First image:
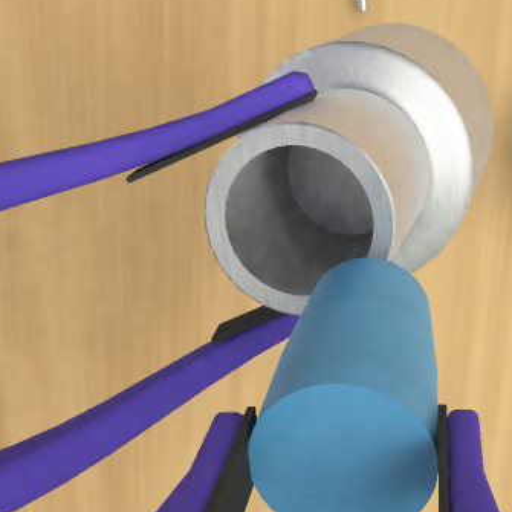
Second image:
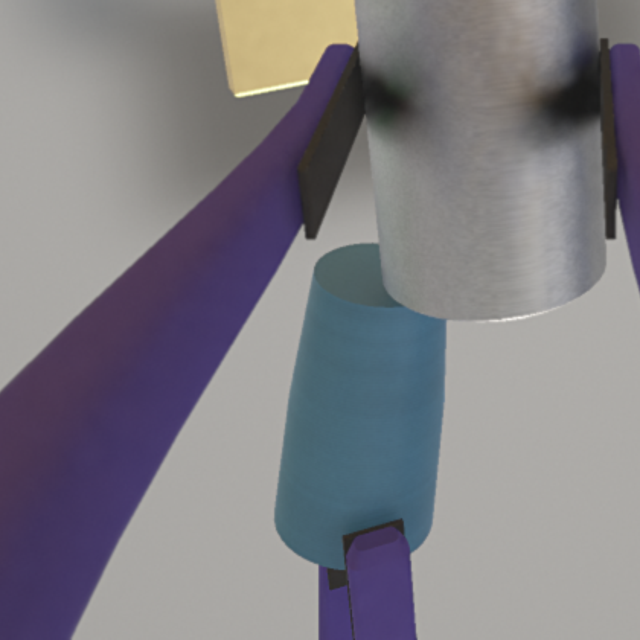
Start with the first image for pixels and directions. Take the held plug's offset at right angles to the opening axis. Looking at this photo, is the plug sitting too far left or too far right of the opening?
It's sitting too far right.
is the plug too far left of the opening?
no
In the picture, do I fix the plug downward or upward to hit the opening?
Fix it upward in the picture.
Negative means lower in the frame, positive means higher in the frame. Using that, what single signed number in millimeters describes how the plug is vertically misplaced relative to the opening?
-13.1 mm
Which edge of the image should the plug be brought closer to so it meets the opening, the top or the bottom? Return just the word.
top
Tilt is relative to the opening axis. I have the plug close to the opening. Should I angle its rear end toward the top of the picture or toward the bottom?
Top
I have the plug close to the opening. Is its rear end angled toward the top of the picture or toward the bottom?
Bottom
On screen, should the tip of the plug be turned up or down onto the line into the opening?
down
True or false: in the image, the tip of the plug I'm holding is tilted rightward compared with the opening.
False
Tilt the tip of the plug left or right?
Right
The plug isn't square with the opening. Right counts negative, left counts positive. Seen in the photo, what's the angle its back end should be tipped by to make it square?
5°
